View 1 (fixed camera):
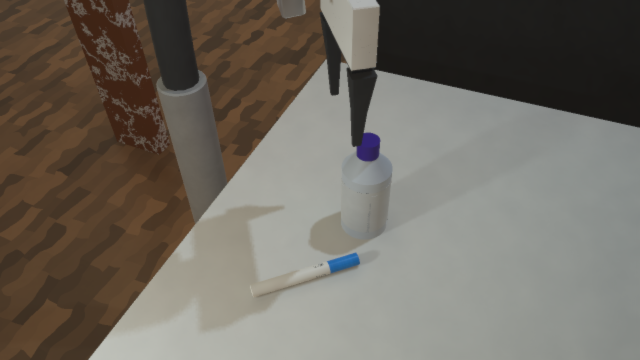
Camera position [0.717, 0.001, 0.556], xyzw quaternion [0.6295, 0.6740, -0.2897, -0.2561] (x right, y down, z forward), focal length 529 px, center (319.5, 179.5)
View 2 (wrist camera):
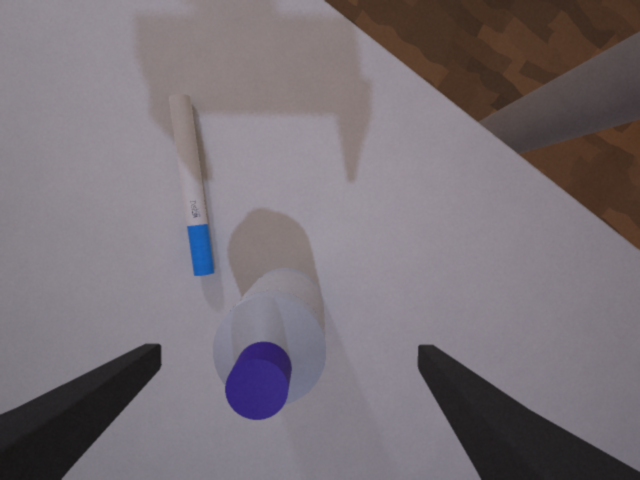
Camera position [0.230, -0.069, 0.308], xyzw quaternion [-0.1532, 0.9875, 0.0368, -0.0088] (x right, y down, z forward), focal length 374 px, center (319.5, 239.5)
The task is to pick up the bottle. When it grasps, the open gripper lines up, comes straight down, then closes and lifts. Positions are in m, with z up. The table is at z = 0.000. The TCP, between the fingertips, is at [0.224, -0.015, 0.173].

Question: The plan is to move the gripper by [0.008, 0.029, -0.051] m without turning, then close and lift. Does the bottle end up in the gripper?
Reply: Yes
